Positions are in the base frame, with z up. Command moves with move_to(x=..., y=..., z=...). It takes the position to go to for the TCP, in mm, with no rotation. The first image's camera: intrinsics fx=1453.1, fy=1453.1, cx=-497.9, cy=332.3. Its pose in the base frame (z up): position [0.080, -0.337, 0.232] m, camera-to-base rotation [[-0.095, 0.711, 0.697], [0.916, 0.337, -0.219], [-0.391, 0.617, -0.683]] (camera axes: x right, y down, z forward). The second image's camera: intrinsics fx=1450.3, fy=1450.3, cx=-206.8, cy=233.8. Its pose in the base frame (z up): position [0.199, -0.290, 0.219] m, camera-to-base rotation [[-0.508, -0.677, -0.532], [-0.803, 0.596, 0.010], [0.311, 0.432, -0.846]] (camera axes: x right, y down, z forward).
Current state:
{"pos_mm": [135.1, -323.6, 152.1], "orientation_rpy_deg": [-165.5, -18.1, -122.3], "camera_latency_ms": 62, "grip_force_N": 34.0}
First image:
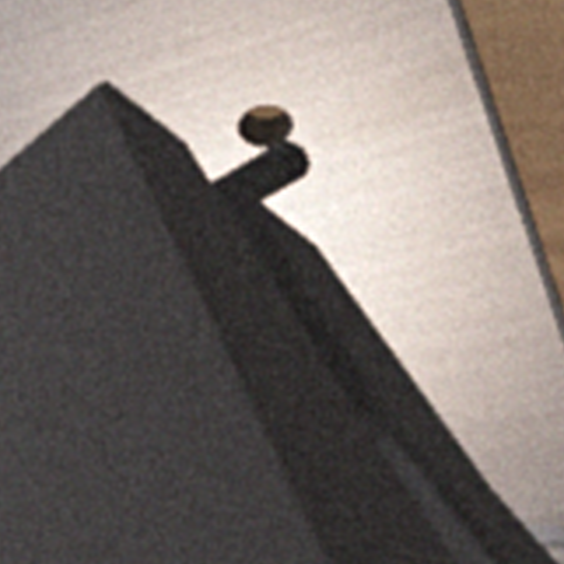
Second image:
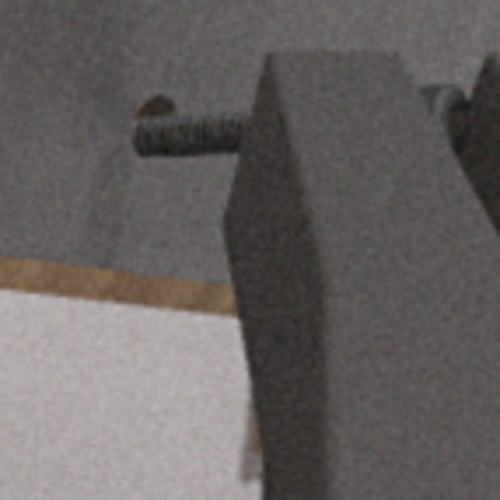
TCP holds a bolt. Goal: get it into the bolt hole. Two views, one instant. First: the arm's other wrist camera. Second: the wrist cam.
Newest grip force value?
34.0 N

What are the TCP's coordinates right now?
[135.1, -323.6, 152.1]

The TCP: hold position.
move_to(x=135.1, y=-323.6, z=152.1)
